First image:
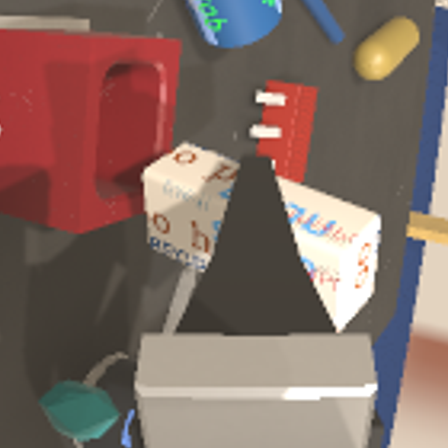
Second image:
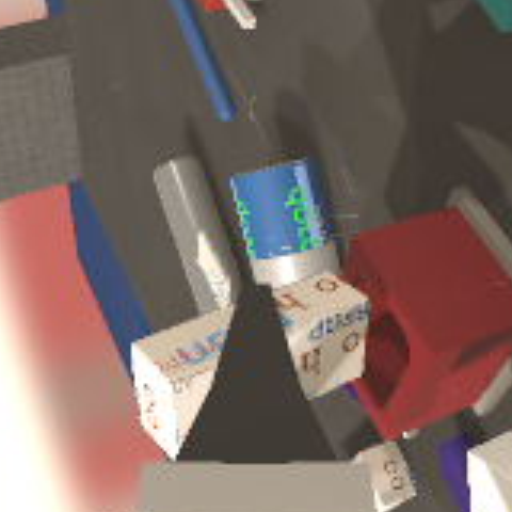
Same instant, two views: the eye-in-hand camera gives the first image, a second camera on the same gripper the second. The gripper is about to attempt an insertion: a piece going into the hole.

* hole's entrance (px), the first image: (132, 130)
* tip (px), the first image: (168, 195)
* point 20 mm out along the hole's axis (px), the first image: (221, 145)
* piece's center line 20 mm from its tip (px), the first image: (251, 230)
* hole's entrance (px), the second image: (370, 343)
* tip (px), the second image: (343, 323)
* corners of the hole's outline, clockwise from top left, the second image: (359, 267), (413, 350), (379, 413), (335, 338)
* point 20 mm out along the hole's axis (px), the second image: (287, 373)
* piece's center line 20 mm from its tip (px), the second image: (260, 358)
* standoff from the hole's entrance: 9.1 mm
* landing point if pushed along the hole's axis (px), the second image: (382, 309)
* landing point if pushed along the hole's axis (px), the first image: (130, 186)

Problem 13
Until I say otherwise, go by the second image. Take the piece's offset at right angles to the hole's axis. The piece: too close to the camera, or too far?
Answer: Too close

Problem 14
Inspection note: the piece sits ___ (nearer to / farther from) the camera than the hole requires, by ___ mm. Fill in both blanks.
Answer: Nearer to, 10.1 mm

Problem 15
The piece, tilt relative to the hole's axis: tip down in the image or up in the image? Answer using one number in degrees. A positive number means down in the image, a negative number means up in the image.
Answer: -4

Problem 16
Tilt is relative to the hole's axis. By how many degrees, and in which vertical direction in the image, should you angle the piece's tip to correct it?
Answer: 4° down

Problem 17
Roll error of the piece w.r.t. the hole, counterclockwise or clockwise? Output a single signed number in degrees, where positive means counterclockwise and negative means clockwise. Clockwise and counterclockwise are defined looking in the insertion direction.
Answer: 22

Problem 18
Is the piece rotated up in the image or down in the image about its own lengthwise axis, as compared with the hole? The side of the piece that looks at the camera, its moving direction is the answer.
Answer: up

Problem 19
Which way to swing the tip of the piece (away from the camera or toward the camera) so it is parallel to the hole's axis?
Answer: toward

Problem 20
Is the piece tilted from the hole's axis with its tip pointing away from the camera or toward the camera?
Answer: away
